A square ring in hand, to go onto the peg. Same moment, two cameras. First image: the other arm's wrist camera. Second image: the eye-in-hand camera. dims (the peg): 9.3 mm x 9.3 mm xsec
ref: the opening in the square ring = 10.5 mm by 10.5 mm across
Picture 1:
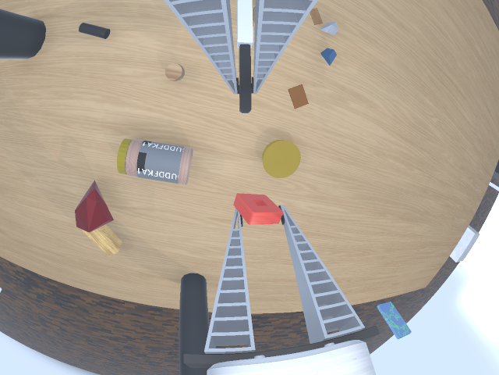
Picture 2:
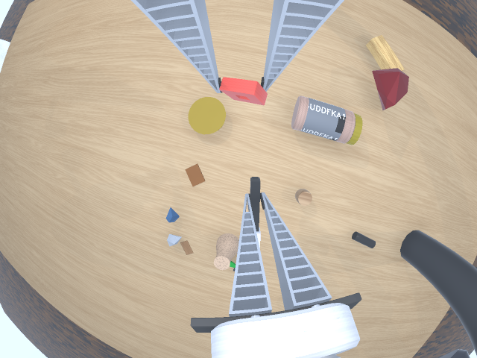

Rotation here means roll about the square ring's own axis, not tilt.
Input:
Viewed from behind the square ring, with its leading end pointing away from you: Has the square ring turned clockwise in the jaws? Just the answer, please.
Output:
Yes

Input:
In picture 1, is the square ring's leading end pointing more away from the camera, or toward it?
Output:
Toward

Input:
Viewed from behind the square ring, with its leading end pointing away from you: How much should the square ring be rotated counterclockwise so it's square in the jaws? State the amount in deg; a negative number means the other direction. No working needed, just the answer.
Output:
+22

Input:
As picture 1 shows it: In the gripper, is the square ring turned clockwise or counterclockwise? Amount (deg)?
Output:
22° counterclockwise
